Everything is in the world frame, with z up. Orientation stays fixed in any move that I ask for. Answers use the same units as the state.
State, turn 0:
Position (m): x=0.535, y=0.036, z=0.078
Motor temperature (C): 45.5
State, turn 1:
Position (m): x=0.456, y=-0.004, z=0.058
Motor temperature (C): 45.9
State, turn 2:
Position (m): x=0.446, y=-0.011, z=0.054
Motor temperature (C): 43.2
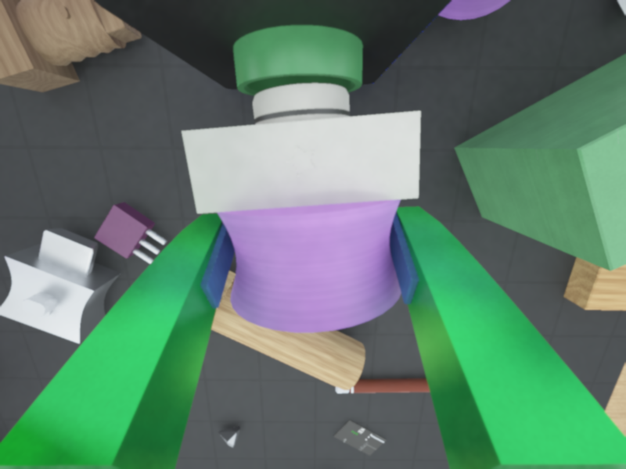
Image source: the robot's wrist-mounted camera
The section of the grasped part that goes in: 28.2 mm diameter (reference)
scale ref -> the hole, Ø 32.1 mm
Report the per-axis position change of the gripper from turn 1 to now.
x=-0.010, y=-0.007, z=-0.004
